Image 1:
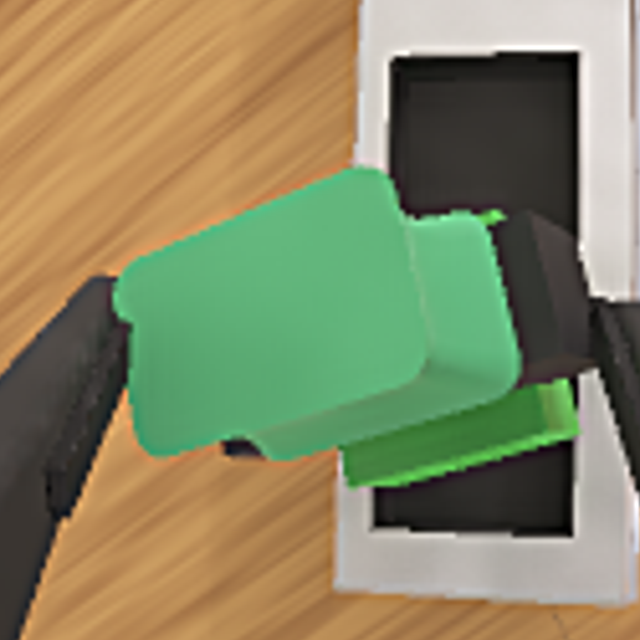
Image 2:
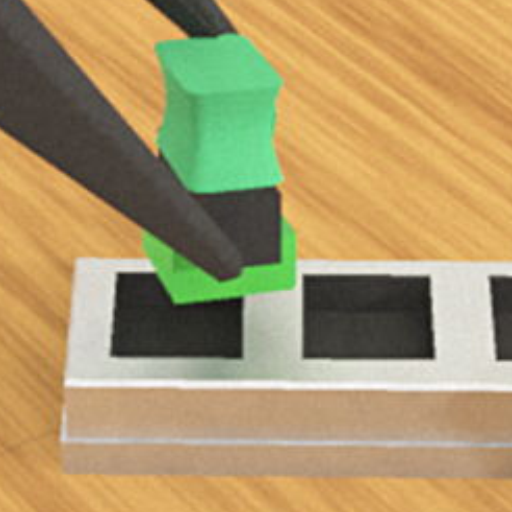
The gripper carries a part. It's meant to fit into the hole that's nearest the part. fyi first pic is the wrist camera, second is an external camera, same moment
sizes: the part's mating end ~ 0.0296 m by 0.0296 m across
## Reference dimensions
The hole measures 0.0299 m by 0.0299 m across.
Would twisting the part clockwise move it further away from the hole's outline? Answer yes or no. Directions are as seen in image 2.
No

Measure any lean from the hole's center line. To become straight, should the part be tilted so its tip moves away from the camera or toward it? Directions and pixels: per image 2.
It should be tilted so its tip moves away from the camera.

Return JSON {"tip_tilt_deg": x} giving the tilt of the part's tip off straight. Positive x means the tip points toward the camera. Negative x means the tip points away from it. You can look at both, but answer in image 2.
{"tip_tilt_deg": 15}

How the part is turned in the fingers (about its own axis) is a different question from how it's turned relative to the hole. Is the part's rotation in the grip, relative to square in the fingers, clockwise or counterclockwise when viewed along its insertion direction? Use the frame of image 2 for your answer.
Counterclockwise

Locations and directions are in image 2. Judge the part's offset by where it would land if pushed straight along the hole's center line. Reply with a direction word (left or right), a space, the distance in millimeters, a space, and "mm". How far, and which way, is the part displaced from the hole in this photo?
right 10 mm
